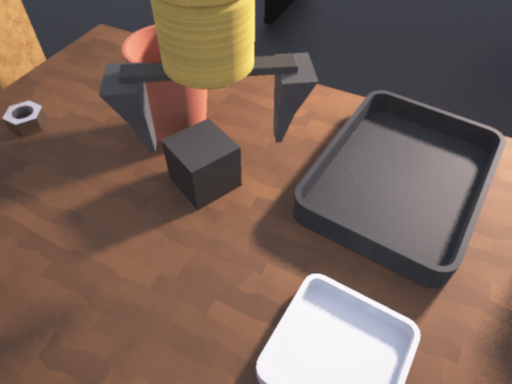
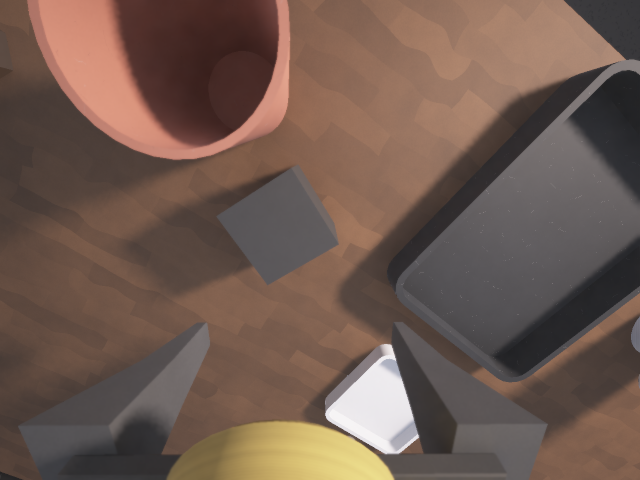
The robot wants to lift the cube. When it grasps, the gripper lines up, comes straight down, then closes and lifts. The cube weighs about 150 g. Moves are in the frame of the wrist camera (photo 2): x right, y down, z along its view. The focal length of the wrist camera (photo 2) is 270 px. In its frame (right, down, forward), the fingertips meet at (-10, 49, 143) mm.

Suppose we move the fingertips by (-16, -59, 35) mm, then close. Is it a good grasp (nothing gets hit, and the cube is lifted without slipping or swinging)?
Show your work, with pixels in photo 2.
Open fingertips: (206, 224) and (354, 224)
Their height above the table: 45 mm
Way in: clear.
The fingers overlap it by 10 mm from their tips.
Width at the pads: 73 mm
Once gripped, the pads press on it about 10° from head-on.
Weight: about 150 g
Center of mass: (284, 220), 2 mm horizontally from the middle of where it's gripped
The pads can hold that.
Answer: Yes

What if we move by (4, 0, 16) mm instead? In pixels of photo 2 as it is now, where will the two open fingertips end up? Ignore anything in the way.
(227, 323) and (392, 323)

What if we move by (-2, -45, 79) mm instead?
(245, 245) and (363, 245)

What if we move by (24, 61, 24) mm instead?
(264, 418) and (421, 418)

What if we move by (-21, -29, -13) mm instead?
(154, 282) and (356, 282)
